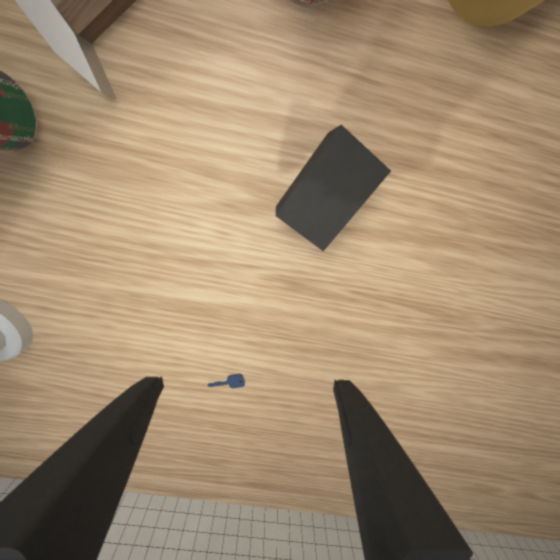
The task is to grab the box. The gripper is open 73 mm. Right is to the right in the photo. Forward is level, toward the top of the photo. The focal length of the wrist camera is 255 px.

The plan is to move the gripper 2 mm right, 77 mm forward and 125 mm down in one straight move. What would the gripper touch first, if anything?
Nothing

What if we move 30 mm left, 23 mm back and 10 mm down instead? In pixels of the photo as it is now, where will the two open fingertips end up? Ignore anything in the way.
[119, 401] and [266, 404]

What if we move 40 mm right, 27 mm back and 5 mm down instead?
[258, 413] and [406, 415]

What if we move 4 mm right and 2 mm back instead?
[173, 384] and [342, 387]
